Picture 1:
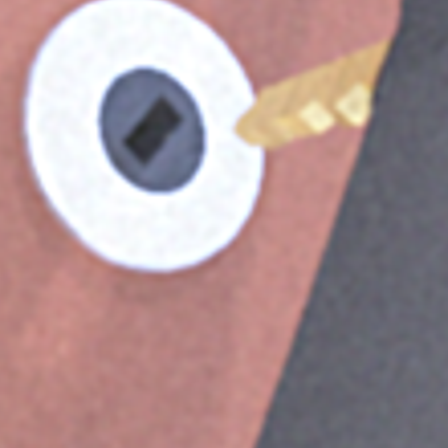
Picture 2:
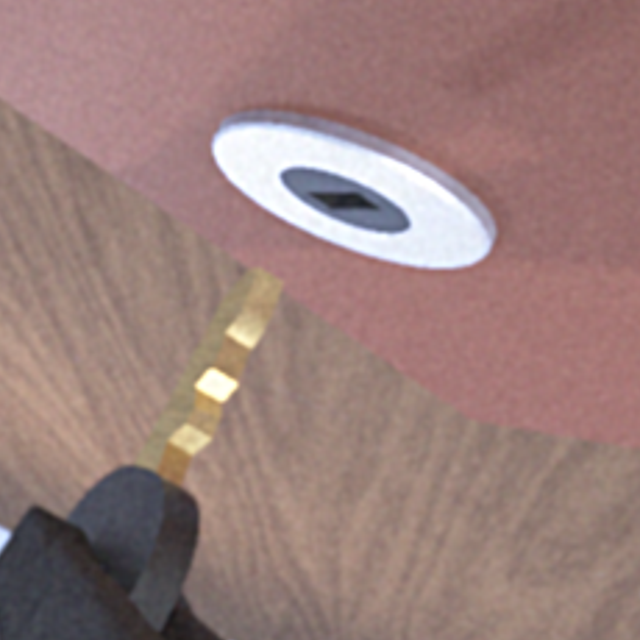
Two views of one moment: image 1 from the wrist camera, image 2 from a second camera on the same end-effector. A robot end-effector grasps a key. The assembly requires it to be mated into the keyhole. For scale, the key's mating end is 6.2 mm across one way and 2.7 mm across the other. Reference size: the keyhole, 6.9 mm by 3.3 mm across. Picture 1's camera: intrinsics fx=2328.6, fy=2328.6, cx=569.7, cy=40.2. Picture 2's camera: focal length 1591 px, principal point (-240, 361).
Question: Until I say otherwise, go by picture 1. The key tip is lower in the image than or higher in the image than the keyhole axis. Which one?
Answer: lower
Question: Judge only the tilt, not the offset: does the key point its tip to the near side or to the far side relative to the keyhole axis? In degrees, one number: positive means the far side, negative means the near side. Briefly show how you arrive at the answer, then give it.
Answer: If it were straight, the key would be seen about 40° from end-on
It's seen about 42° from end-on
Its tail end leans 42 - 40 = 2° to the far side, so its tip points to the near side
So: -2
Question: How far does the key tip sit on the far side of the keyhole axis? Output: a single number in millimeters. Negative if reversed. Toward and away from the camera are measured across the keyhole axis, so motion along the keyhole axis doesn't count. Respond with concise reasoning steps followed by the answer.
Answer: Picture 1: tip at (242, 133), keyhole at (153, 130)
Picture 2: tip at (267, 275), keyhole at (344, 200)
Let g be the gap along the axis, d the offset away from picture 1's camera, and s the offset downward in picture 1
s ≈ 2.9 mm
In picture 1 it looks 7.3 mm out along the axis: 0.61 g + 0.79 d - 0.01 s = 7.3
In picture 2 it looks 8.5 mm out along the axis: 0.95 g + 0.15 d - 0.28 s = 8.5
Solving: g = 9.5 mm, d = 1.9 mm
So: 1.9
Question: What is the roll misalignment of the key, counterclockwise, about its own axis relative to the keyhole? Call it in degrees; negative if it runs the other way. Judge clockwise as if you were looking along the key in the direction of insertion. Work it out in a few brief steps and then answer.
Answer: Across its tip, its midline runs from (232, 124) to (253, 141)
Matched to the keyhole, that would run from (233, 122) to (252, 144)
So it's rolled about 12° counterclockwise
So: 12
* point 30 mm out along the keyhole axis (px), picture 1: (366, 52)
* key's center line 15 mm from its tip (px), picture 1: (354, 90)
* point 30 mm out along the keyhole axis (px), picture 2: (194, 498)
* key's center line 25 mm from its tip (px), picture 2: (133, 524)
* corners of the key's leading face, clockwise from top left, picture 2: (250, 268), (259, 267), (284, 282), (274, 282)
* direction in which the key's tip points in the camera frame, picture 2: [0.48, -0.88, 0.04]
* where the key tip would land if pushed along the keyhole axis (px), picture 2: (314, 181)
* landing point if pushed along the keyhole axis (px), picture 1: (179, 155)
